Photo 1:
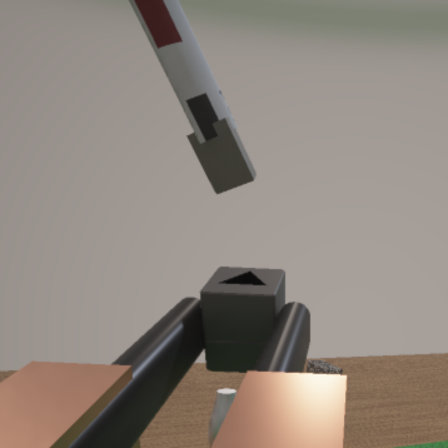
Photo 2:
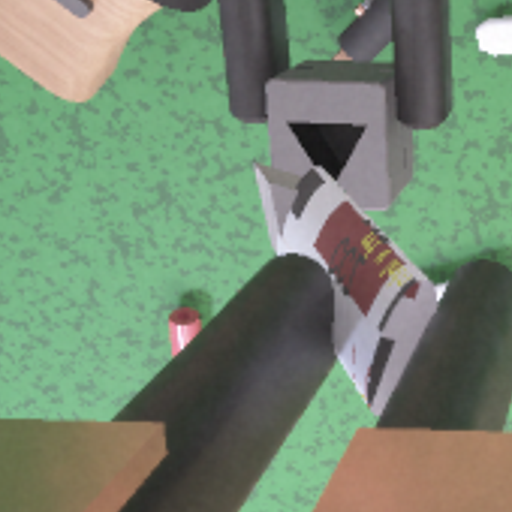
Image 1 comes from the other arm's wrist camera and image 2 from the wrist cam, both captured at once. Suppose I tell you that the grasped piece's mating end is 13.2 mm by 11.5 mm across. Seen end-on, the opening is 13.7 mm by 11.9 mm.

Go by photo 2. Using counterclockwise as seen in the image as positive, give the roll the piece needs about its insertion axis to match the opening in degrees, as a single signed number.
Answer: 22
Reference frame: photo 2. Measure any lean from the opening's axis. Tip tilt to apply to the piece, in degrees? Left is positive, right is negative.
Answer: -24°
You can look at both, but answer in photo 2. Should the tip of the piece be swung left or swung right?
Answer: It should be swung right.
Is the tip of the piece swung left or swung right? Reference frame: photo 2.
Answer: It's swung left.
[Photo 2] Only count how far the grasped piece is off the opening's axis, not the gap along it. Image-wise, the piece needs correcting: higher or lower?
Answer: Higher
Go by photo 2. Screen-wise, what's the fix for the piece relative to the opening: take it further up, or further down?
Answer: Take it further up on the screen.
